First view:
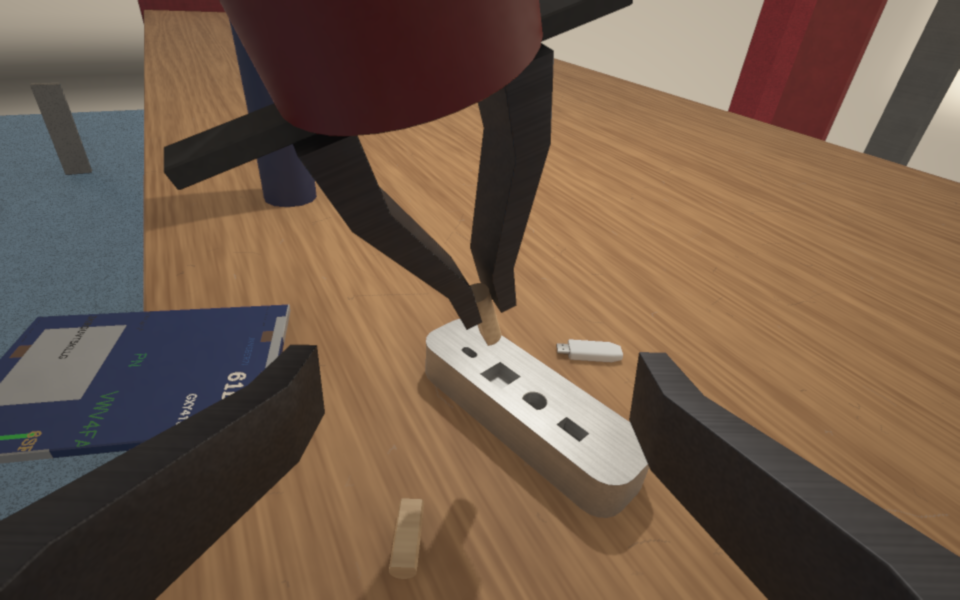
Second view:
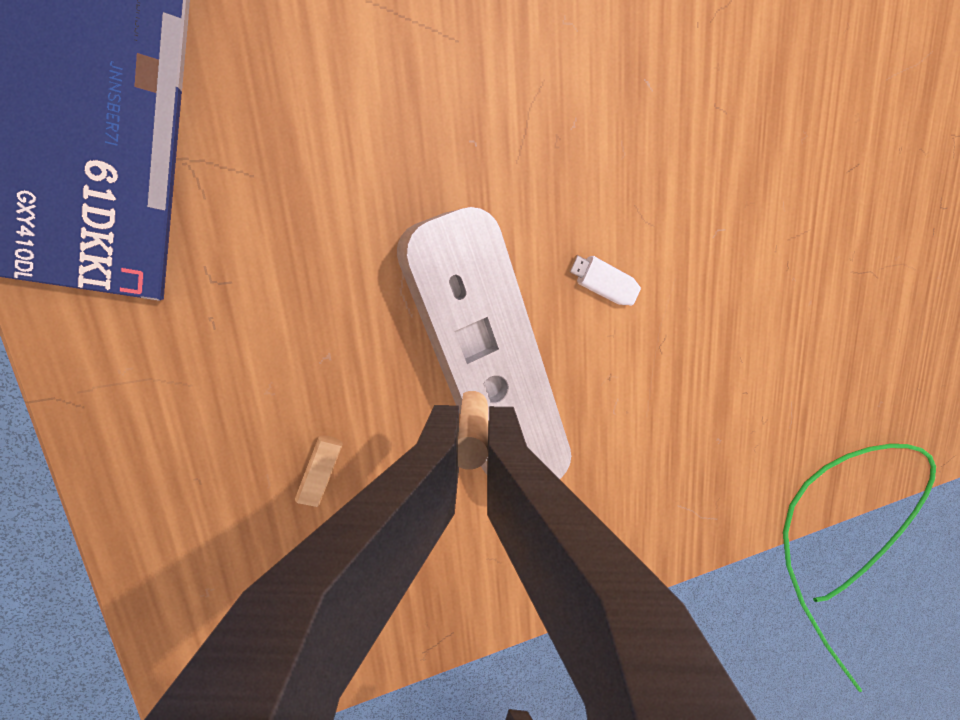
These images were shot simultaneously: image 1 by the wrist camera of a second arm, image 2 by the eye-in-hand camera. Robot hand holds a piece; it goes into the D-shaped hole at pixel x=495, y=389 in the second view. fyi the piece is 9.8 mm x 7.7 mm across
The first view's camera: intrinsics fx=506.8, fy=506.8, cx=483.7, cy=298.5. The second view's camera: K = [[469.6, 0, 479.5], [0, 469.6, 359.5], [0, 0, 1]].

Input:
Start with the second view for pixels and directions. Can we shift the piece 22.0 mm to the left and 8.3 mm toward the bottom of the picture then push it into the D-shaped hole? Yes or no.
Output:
No. That move goes the wrong way. Tilt the piece's tail end 20 deg to the right and 8 deg toward the top of the picture, pivoting on its tip. Roll it 20 deg anticlockwise, as seen from its tail end. Shift the piece 22.0 mm to the right and 8.3 mm toward the bottom of the picture. Then slide it straight in.
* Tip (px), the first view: (489, 335)
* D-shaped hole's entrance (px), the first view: (534, 400)
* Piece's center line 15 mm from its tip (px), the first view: (482, 313)
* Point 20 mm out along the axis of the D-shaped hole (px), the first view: (540, 367)
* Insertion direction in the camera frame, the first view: [-0.07, 0.83, 0.55]
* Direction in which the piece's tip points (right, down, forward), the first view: [0.19, 0.64, 0.74]
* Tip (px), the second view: (472, 405)
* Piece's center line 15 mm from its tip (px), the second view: (470, 429)
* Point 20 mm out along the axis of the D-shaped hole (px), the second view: (515, 405)
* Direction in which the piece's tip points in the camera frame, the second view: [0.01, -0.37, 0.93]
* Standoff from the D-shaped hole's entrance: 36.5 mm
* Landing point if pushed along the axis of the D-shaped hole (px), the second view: (441, 374)
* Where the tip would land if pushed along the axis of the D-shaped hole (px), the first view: (483, 399)

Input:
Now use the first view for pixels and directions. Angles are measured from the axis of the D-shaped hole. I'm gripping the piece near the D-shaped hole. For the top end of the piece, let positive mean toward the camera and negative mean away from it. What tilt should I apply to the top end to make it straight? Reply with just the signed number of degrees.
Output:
-18

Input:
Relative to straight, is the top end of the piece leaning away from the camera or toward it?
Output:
It leans 18 degrees toward the camera.

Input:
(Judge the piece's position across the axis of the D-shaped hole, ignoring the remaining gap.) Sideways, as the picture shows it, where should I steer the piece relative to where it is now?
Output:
Further right

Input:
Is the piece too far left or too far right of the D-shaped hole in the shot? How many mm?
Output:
Left, 23.0 mm
